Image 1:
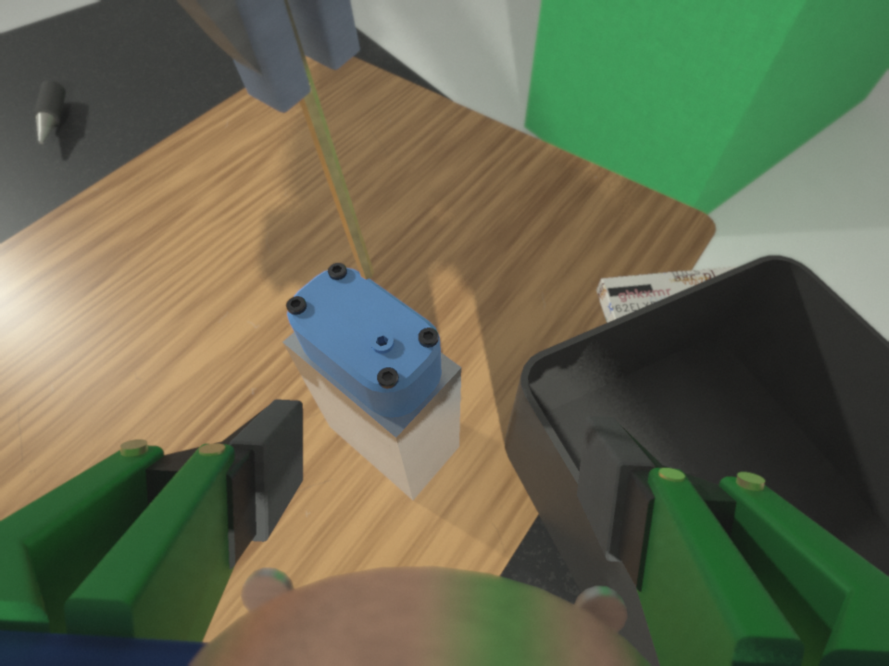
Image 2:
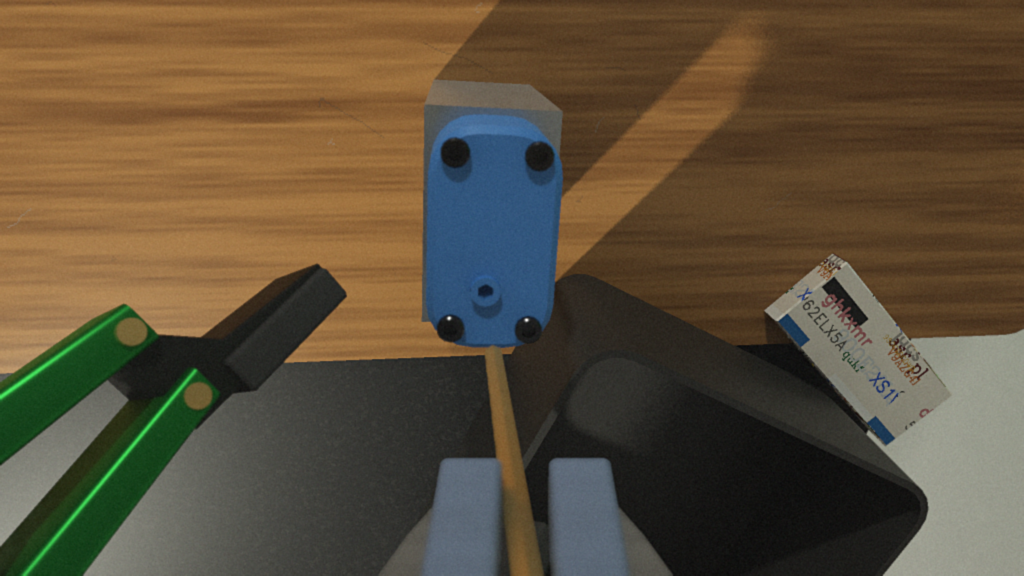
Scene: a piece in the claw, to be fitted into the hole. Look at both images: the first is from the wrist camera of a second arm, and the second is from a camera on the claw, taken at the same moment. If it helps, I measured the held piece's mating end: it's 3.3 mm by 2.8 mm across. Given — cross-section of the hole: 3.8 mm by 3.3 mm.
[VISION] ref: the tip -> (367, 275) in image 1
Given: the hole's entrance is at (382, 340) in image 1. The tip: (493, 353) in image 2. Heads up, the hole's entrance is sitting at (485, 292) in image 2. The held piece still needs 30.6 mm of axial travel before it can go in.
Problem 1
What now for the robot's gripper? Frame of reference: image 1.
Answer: Tilt the piece's back end 4 deg to the right and 5 deg nearer to the camera, pivoting on its tip. Twist it 4 deg clockwise, as seen from its back end. Then push it straight in.
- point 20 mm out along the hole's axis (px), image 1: (372, 300)
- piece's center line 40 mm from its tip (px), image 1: (316, 121)
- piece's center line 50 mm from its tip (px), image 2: (515, 500)
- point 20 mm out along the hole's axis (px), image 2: (489, 328)
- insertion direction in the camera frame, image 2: [-0.09, -0.34, 0.94]
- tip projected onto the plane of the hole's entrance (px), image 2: (486, 292)
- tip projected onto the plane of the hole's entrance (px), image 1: (382, 340)
